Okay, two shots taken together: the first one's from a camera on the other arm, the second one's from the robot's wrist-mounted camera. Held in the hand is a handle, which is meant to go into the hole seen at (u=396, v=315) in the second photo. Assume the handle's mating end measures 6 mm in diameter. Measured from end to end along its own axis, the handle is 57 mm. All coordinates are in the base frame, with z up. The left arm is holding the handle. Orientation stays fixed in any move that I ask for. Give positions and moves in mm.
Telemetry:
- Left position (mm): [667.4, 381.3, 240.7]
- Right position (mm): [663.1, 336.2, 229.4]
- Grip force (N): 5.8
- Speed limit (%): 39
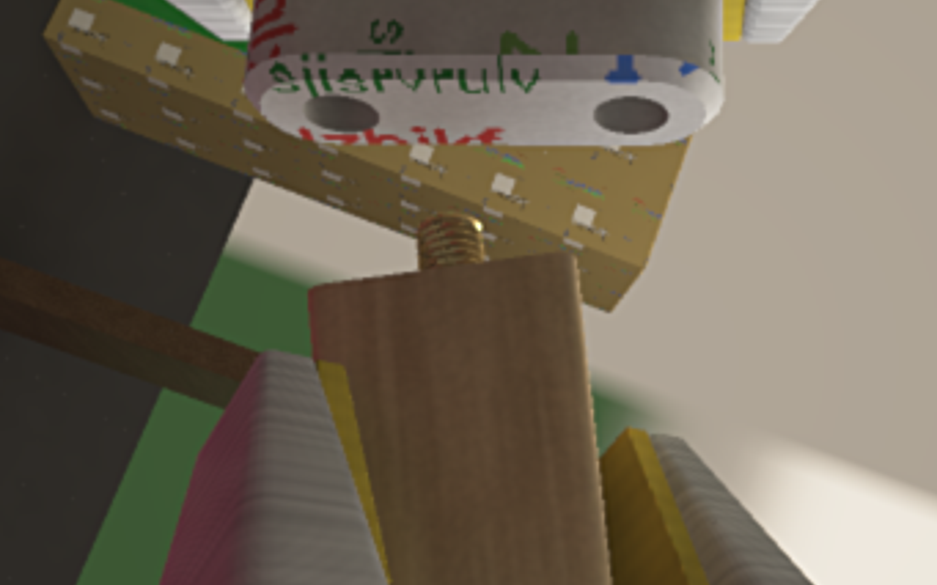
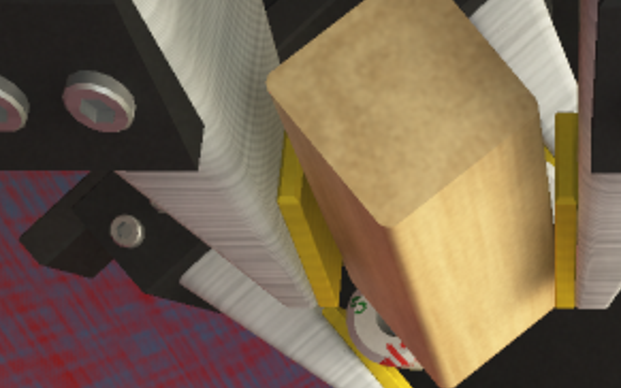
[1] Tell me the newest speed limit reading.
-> 39%

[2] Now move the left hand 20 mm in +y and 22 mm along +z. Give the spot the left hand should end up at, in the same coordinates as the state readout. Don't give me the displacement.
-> [667.4, 401.3, 262.7]
